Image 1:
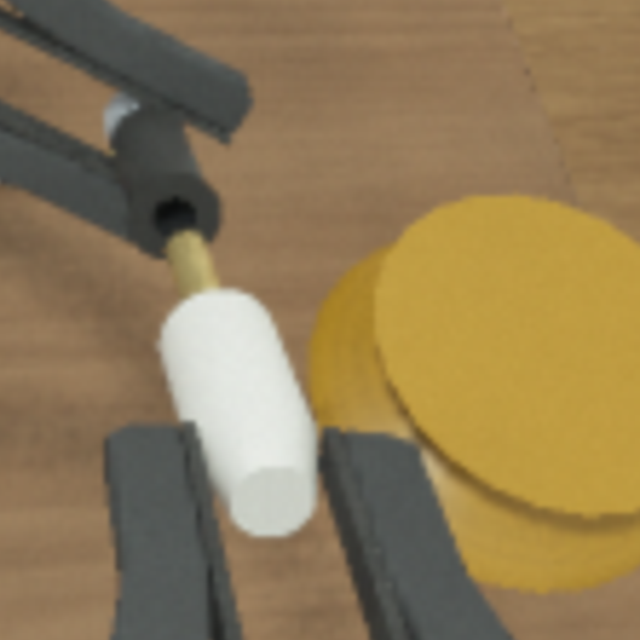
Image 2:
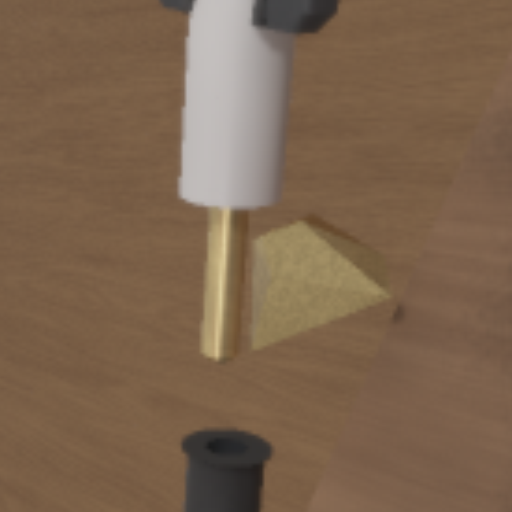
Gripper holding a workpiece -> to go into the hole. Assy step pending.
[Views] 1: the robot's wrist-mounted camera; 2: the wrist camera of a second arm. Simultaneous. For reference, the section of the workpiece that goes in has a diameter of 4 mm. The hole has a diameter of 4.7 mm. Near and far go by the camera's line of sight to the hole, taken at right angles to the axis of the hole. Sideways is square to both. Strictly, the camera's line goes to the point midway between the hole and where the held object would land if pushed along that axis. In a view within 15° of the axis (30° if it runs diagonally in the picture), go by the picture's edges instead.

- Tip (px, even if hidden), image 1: (184, 247)
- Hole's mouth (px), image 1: (174, 217)
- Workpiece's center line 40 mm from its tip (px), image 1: (266, 482)
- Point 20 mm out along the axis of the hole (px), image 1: (206, 312)
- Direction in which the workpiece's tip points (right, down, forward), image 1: [-0.04, -0.43, 0.90]
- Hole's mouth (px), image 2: (226, 447)
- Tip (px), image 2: (219, 357)
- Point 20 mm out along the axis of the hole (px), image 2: (238, 280)
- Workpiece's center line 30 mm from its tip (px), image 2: (238, 78)
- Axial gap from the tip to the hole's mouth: 12 mm
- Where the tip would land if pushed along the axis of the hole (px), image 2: (212, 455)
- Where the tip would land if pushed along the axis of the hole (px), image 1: (166, 193)
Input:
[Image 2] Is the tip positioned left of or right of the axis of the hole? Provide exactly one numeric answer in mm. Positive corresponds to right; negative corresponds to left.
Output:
-1
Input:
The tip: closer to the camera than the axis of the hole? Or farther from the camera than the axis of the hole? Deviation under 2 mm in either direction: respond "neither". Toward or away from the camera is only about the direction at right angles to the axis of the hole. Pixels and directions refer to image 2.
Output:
Closer
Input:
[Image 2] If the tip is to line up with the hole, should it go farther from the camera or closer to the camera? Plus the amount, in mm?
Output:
Farther, 2 mm
